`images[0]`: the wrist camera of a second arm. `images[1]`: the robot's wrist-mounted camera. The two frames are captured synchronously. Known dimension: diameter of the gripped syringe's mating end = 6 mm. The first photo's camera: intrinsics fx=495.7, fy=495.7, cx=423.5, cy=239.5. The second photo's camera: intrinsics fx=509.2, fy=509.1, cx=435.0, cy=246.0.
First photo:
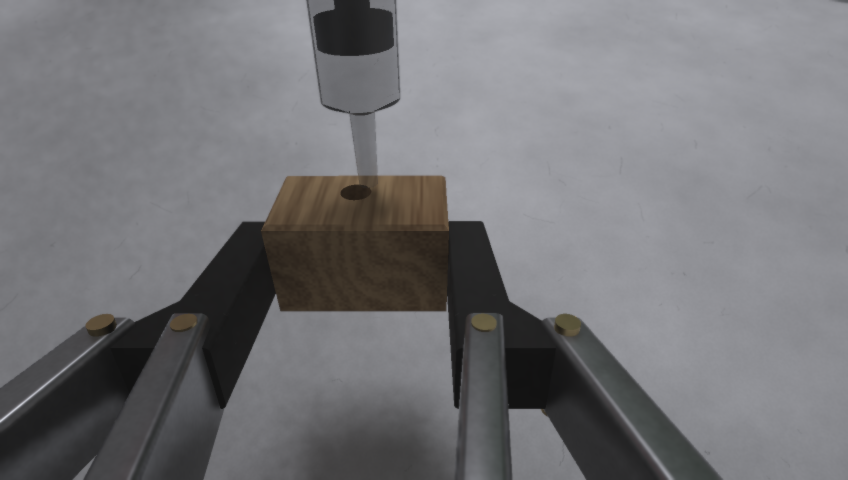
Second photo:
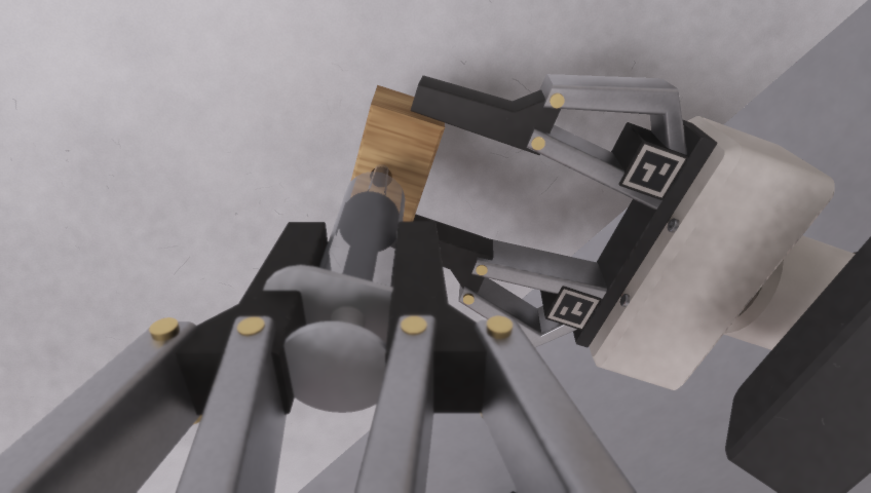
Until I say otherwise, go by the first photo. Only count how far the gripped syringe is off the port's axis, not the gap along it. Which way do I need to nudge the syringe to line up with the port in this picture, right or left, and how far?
Left, 3 mm
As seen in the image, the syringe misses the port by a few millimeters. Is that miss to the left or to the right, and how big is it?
To the right, 3 mm
